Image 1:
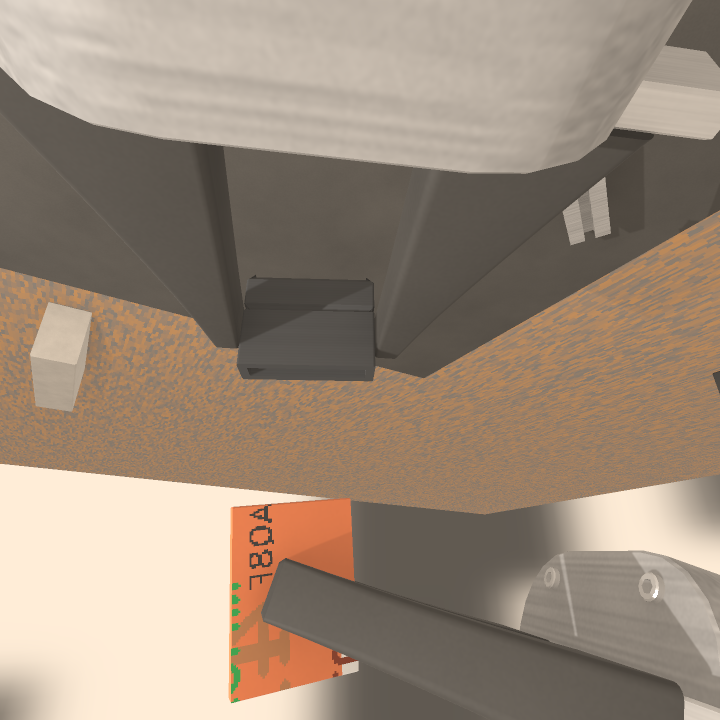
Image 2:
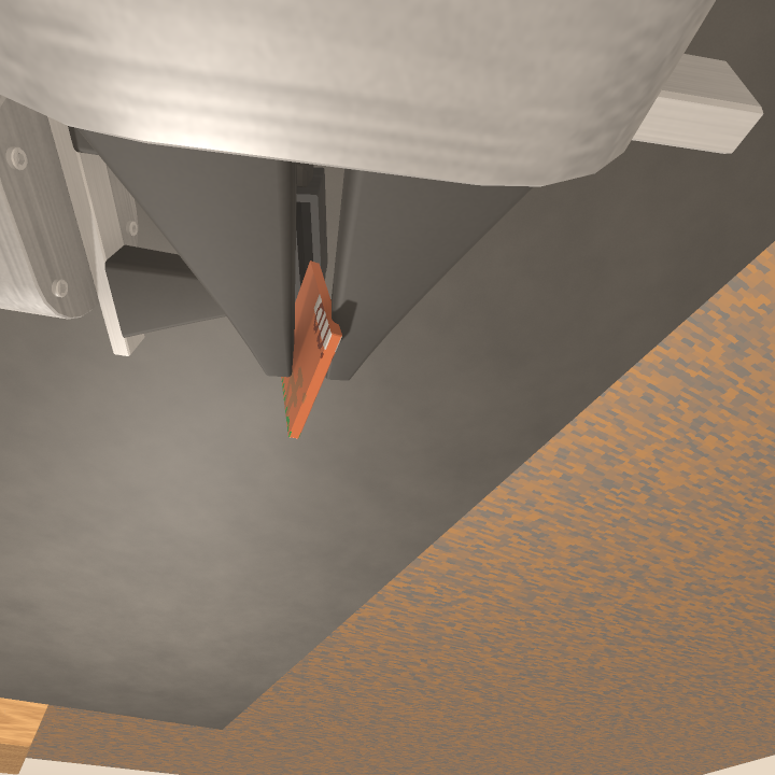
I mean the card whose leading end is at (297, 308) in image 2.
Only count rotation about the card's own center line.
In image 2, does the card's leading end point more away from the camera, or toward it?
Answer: away
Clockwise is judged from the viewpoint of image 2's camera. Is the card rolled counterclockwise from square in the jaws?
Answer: no
